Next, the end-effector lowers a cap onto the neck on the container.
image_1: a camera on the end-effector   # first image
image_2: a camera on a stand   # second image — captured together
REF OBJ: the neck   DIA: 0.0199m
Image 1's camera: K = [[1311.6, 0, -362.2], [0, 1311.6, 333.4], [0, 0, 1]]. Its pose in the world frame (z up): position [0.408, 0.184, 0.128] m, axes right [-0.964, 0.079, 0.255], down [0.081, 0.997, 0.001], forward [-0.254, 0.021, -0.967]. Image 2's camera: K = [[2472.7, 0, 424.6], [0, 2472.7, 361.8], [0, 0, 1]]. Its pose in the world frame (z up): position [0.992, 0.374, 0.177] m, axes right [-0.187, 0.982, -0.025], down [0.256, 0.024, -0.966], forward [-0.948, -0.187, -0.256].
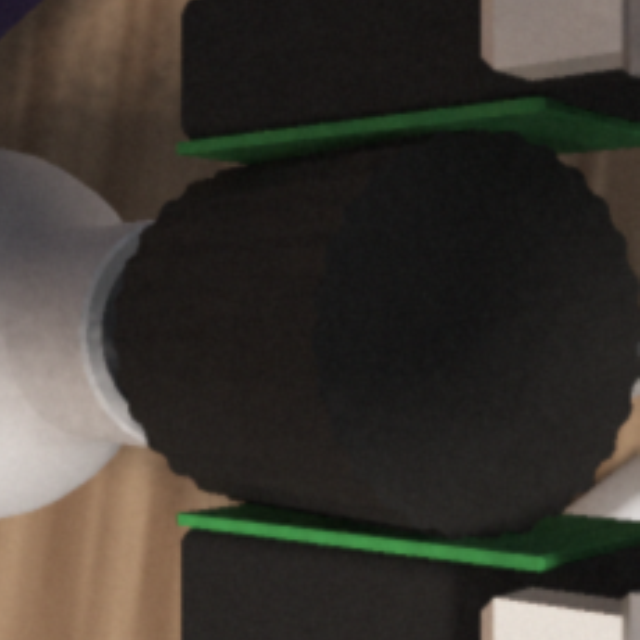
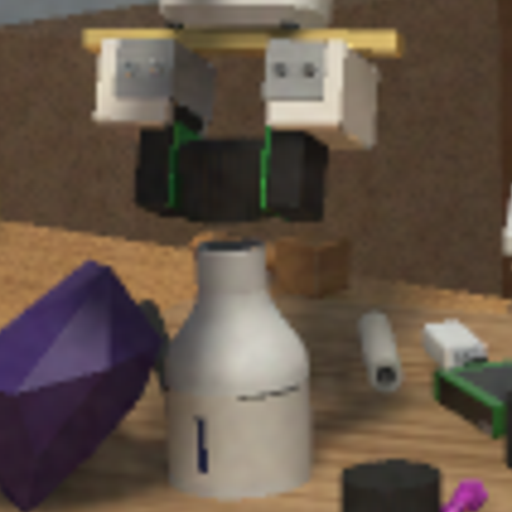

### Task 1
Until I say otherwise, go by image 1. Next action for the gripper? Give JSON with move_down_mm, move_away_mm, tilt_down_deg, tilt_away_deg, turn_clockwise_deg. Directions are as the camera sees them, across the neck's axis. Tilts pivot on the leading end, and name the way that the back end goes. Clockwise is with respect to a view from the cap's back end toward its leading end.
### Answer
{"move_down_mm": 0.0, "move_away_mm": -0.1, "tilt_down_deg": 0, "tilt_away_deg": 0, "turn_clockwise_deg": 0}
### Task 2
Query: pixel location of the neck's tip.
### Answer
(185, 333)
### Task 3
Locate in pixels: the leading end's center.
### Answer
(259, 333)
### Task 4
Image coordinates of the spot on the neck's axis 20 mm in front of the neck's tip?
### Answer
(374, 333)
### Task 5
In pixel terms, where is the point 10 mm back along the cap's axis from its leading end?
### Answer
(360, 333)
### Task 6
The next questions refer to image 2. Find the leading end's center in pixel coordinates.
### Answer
(229, 214)
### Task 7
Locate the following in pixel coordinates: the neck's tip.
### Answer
(230, 245)
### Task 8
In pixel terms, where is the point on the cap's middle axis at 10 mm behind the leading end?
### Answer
(227, 179)
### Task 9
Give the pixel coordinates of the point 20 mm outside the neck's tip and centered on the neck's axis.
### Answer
(227, 174)
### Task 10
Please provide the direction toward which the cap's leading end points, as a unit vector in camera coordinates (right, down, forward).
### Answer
[0.02, 0.97, 0.25]
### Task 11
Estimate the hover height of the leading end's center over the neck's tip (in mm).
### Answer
8.6 mm
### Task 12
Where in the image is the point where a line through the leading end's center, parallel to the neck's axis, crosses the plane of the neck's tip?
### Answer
(230, 244)
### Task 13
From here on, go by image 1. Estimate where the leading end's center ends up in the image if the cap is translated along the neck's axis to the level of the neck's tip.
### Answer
(187, 333)
